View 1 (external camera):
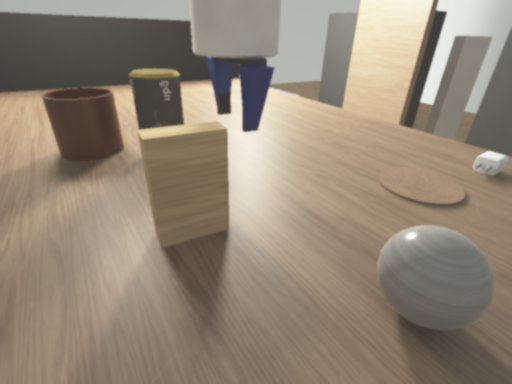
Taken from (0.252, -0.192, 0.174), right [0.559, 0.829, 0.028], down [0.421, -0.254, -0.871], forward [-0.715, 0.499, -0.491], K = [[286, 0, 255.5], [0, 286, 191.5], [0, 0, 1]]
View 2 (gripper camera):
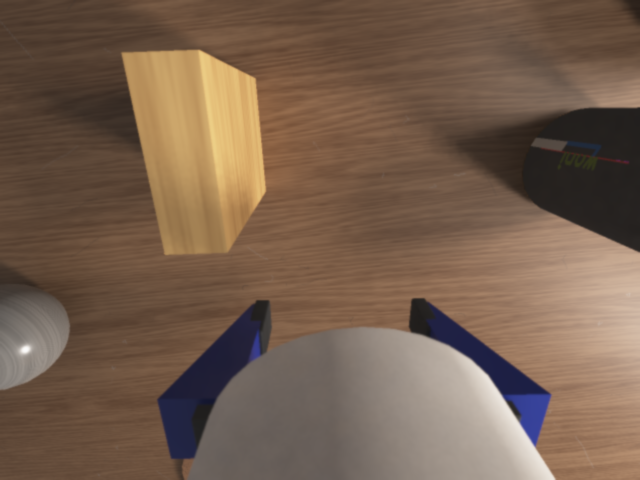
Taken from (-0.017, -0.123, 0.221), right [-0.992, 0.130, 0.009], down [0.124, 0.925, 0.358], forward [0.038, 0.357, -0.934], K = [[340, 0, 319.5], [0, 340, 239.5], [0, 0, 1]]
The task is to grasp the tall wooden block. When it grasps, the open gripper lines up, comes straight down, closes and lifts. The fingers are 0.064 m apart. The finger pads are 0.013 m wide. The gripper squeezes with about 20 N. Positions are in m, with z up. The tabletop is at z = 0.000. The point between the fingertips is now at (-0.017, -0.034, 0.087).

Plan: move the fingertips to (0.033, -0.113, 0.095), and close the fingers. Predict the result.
It's held firmly, and lifts cleanly.
